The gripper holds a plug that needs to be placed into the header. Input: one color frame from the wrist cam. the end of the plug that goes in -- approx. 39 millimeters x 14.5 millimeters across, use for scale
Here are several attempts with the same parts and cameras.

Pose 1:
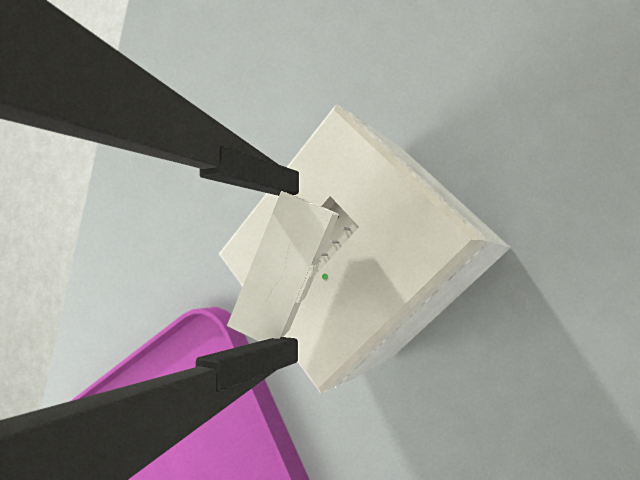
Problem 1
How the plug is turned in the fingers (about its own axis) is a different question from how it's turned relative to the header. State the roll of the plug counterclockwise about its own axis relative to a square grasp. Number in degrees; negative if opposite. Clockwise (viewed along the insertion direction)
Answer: -24
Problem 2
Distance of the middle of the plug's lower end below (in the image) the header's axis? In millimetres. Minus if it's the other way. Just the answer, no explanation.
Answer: 2.9
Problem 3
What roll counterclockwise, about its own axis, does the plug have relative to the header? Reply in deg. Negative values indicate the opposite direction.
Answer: 20
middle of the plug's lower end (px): (292, 263)
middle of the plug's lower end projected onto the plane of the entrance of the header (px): (312, 263)
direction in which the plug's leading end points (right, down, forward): [0.18, -0.08, 0.98]
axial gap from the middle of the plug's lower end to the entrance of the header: 12.1 mm

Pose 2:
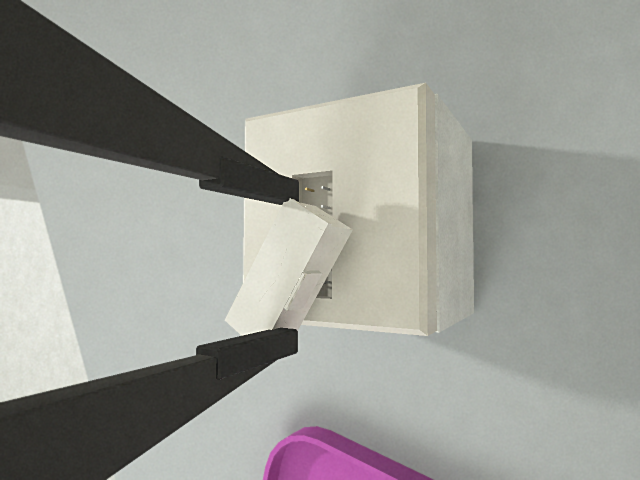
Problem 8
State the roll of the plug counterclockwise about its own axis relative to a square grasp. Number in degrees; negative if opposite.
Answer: -31
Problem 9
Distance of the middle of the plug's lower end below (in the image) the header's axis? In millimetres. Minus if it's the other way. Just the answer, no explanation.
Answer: 12.1
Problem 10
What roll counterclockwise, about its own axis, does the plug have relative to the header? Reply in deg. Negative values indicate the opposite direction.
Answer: -31
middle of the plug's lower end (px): (304, 273)
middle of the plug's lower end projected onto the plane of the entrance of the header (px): (311, 273)
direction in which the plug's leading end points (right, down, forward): [0.49, 0.05, 0.87]
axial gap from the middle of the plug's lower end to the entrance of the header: 4.0 mm

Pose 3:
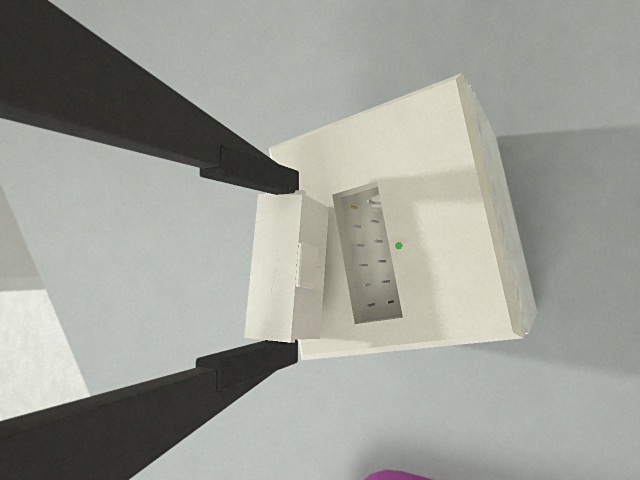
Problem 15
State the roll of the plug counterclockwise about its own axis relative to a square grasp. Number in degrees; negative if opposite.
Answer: 0
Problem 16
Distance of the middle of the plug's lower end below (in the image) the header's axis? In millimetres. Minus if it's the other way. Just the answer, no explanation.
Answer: 5.6
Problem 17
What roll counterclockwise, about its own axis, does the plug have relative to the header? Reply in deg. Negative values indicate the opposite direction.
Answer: -11
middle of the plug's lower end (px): (304, 271)
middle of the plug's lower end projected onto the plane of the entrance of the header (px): (309, 271)
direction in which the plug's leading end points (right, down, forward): [0.48, 0.19, 0.86]
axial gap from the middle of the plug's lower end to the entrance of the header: 2.9 mm

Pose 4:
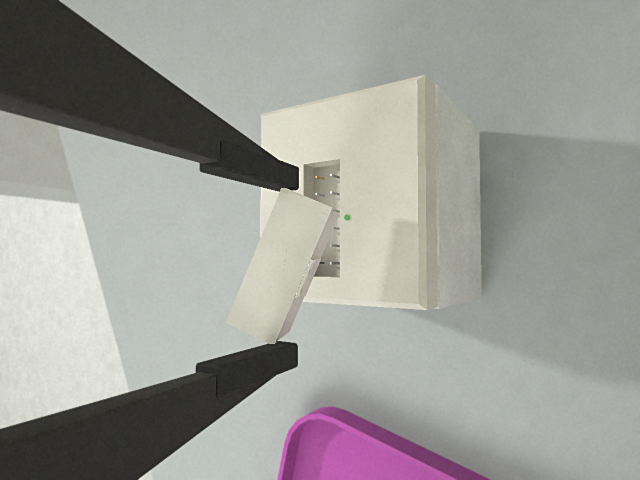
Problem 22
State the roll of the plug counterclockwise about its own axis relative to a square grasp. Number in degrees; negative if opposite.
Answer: -24
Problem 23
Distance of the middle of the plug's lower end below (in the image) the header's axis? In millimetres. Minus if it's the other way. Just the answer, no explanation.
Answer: 15.1
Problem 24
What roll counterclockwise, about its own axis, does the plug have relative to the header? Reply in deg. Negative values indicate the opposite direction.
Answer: -24
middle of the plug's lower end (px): (293, 263)
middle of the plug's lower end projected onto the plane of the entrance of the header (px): (321, 263)
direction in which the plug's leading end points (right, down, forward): [0.20, 0.01, 0.98]
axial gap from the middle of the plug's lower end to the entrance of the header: 16.0 mm

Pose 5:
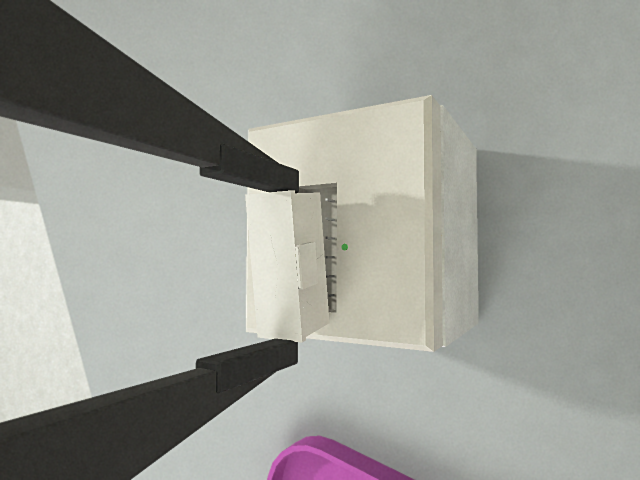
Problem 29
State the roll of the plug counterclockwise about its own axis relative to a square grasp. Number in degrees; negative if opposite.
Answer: 0
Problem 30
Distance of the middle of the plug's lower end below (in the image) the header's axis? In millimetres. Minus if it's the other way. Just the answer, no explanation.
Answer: 3.5
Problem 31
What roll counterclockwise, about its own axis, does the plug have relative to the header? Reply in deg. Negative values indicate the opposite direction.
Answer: 0
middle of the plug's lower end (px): (304, 258)
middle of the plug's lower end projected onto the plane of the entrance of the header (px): (310, 258)
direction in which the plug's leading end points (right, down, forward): [0.49, -0.11, 0.87]
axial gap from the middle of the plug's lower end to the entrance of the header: 3.7 mm

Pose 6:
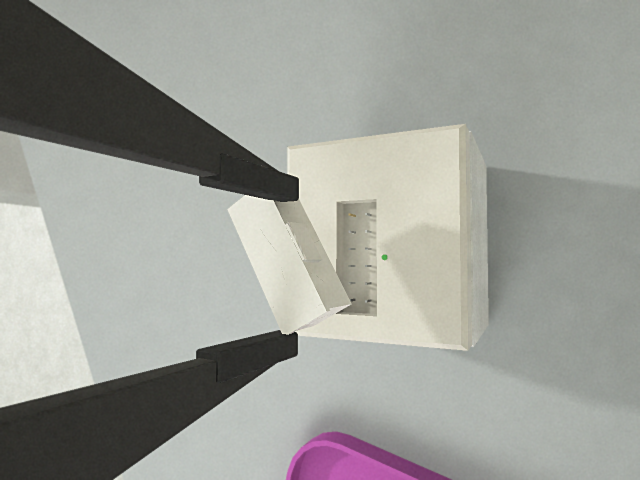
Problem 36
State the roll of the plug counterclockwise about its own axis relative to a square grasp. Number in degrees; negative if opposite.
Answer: 30
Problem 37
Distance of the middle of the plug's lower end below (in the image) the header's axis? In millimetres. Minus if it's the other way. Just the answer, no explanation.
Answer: 0.6
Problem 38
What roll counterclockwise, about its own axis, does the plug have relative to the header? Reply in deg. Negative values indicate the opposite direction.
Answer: 30
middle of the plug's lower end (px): (304, 257)
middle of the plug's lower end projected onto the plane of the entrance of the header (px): (333, 258)
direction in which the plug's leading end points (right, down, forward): [0.49, 0.05, 0.87]
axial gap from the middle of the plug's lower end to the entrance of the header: 22.0 mm

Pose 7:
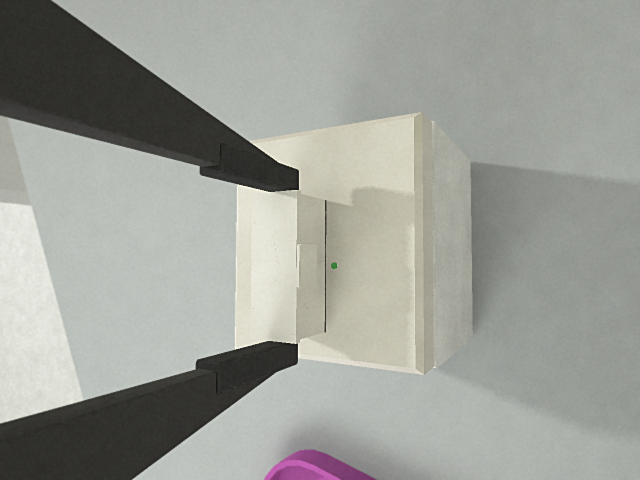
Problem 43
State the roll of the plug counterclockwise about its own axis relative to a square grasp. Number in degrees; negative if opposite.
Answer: 0
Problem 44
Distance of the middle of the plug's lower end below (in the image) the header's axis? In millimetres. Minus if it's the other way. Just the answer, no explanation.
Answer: 0.0
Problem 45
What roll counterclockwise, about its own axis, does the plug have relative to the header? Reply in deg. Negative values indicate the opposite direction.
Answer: 0
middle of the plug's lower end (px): (304, 265)
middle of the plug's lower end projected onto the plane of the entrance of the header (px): (304, 265)
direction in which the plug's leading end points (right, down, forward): [0.49, 0.05, 0.87]
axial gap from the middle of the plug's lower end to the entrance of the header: 0.2 mm

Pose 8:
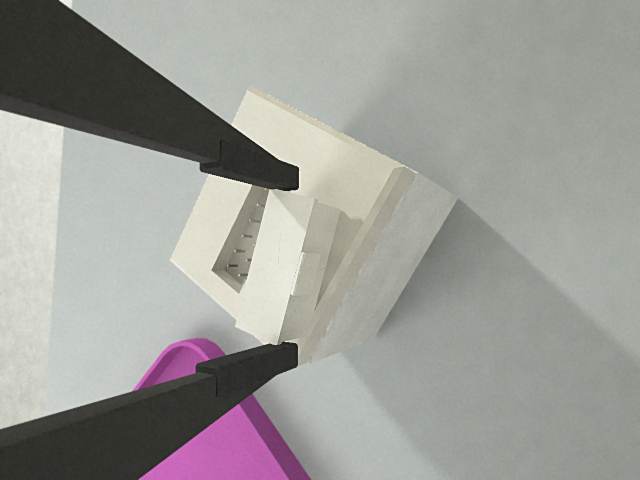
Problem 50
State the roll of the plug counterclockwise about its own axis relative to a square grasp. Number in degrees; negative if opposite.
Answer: -16
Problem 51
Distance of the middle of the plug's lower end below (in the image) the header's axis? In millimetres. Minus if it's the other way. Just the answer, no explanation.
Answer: 9.9
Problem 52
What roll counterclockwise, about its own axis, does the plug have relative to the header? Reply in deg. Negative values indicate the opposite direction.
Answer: 16
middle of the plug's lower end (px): (304, 266)
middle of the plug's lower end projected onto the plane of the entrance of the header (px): (305, 266)
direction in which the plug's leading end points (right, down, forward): [0.49, 0.07, 0.87]
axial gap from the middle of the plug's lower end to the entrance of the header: 0.6 mm
